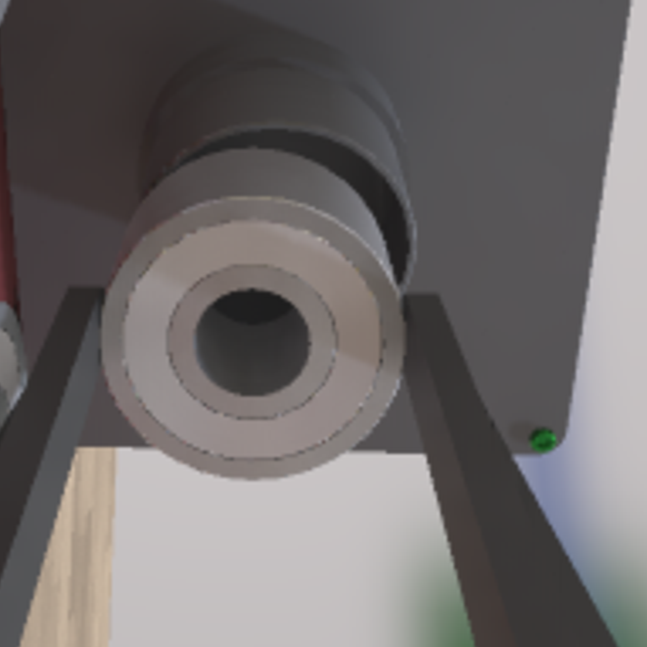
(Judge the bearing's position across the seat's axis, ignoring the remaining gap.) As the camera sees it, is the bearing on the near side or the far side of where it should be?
the far side
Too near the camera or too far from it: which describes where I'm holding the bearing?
Too far from it.
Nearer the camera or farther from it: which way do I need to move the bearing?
Nearer the camera.
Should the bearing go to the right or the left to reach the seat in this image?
The right
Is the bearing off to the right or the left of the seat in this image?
The left
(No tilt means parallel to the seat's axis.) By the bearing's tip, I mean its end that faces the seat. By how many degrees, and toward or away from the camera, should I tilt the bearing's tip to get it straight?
9.2 degrees, toward the camera.
